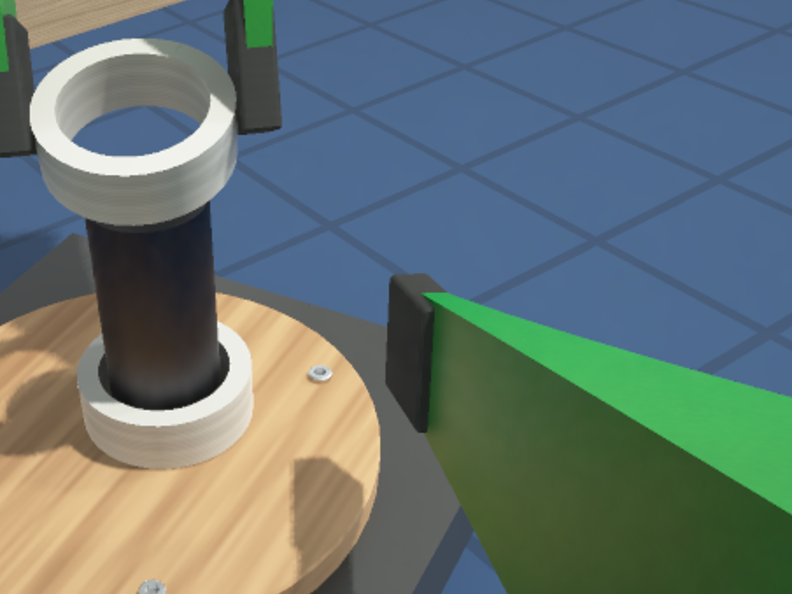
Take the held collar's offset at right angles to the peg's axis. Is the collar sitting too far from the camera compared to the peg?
Yes

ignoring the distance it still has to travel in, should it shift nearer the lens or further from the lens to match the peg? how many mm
nearer the lens, 5.6 mm

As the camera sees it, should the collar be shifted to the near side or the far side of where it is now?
the near side

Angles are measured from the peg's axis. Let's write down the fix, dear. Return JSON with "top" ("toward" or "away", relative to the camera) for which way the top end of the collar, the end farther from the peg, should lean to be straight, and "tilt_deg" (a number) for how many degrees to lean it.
{"top": "away", "tilt_deg": 14}

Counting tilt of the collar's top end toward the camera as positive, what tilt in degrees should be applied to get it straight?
-14°
